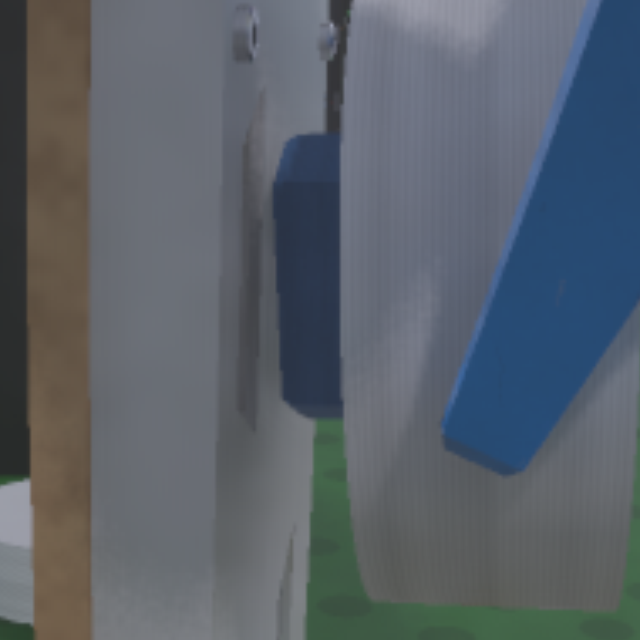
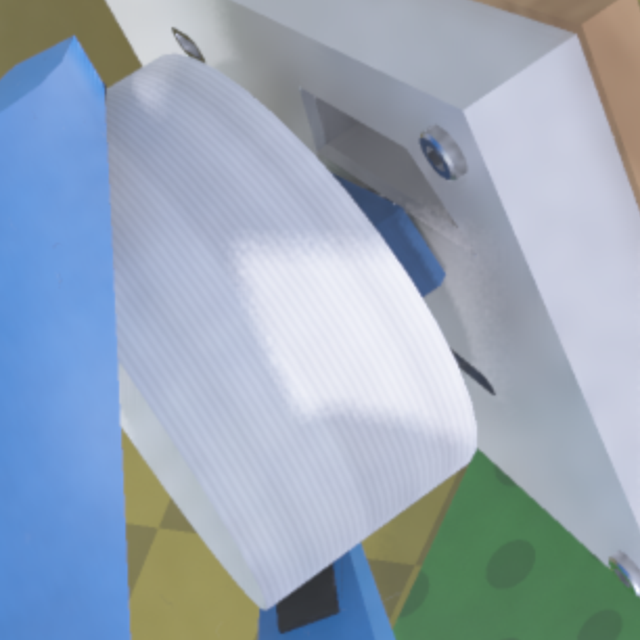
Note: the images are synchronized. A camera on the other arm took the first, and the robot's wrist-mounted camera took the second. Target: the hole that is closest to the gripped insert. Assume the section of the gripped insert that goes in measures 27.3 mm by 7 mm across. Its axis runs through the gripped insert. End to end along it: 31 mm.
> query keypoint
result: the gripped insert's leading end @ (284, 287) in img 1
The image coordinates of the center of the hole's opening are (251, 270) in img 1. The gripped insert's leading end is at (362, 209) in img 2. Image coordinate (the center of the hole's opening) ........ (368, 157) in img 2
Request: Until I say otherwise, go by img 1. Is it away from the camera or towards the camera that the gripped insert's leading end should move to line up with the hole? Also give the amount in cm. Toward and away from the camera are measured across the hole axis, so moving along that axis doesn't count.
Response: towards, 0.63 cm
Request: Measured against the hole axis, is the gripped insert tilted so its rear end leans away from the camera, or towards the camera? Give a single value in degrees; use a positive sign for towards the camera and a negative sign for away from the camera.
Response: 3
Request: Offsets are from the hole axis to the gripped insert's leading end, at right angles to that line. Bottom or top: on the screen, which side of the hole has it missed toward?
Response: bottom
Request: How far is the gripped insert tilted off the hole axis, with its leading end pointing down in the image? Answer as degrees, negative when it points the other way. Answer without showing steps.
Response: 3
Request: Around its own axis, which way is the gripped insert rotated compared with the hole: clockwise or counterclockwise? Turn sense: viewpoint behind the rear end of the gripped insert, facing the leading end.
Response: counterclockwise
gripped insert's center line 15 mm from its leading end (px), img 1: (449, 288)
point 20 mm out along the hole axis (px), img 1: (482, 284)
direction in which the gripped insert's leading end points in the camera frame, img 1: [-0.96, -0.03, 0.28]
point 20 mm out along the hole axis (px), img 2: (197, 272)
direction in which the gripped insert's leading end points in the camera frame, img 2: [0.82, -0.54, 0.18]
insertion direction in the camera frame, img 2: [0.83, -0.55, 0.11]
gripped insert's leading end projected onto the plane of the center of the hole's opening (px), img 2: (379, 197)
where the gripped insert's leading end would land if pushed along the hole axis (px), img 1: (261, 286)
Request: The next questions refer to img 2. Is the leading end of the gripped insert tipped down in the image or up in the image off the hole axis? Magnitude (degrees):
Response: 0°
